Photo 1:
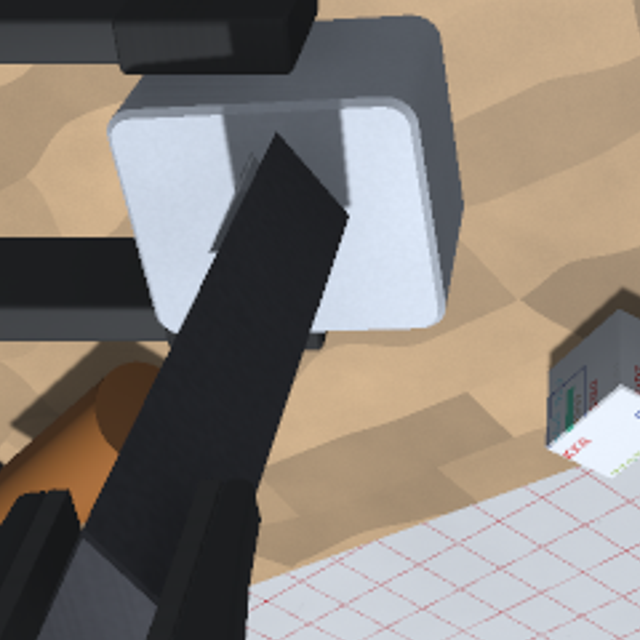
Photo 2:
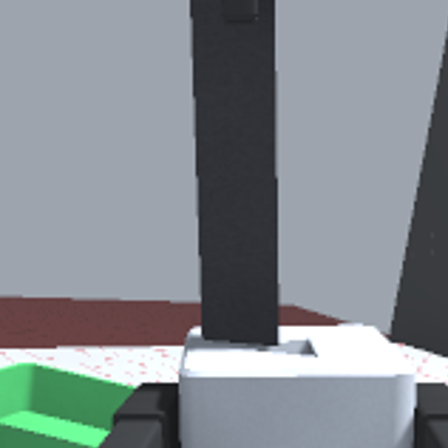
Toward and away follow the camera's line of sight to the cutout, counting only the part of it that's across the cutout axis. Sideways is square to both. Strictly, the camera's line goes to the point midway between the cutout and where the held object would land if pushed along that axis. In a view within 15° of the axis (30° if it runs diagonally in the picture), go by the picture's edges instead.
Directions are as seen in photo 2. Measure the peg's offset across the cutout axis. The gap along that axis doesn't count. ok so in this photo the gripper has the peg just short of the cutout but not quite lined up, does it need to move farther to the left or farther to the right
farther to the right
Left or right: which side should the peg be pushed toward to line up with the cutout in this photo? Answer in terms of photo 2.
right
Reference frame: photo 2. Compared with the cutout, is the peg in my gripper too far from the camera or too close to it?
It's too far from the camera.
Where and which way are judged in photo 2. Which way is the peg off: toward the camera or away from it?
Away from the camera, 4.0 mm.
